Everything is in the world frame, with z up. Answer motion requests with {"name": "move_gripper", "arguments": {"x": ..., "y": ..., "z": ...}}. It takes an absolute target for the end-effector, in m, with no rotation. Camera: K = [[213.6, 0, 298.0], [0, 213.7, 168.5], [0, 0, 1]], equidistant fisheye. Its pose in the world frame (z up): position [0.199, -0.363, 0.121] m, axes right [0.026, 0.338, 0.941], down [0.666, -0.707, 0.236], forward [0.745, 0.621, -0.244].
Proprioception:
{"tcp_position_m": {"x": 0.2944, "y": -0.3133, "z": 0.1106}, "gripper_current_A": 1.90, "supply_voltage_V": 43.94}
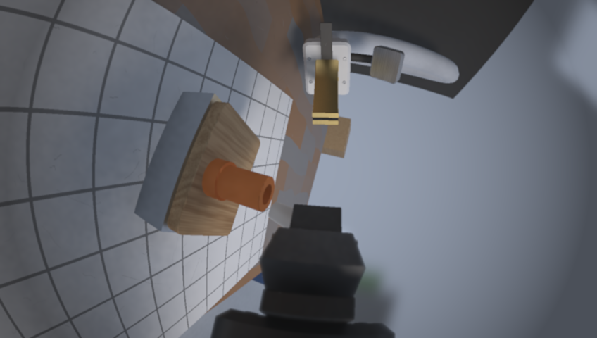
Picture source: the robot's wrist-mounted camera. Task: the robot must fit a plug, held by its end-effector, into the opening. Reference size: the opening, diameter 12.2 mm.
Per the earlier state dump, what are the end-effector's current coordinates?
{"x": 0.2944, "y": -0.3133, "z": 0.1106}
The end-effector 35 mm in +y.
{"name": "move_gripper", "arguments": {"x": 0.2944, "y": -0.2783, "z": 0.1106}}
